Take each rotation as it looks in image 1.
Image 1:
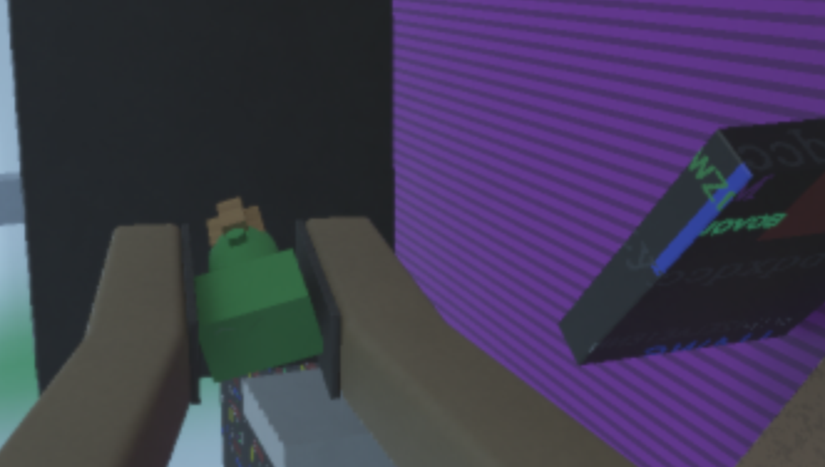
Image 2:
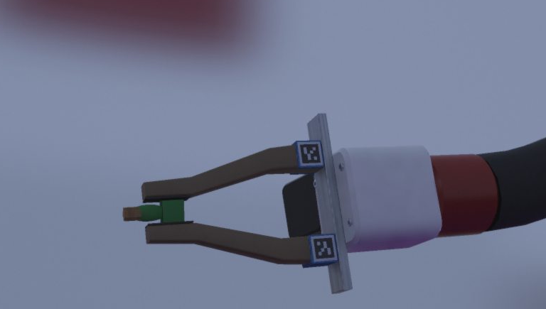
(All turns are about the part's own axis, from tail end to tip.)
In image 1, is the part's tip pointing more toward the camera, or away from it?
Away
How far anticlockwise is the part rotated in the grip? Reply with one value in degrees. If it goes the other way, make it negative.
15
